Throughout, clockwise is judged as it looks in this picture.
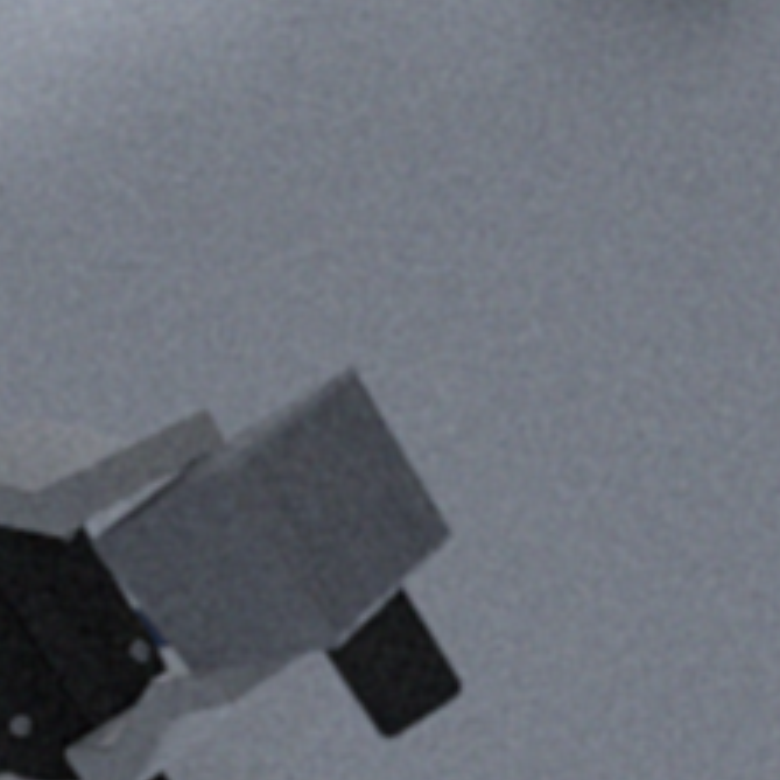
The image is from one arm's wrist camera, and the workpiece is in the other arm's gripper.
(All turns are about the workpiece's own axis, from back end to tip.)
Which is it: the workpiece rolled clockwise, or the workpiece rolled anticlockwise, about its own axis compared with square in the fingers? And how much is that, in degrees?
7.9° anticlockwise

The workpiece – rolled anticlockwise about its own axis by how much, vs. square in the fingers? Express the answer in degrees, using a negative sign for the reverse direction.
7.9
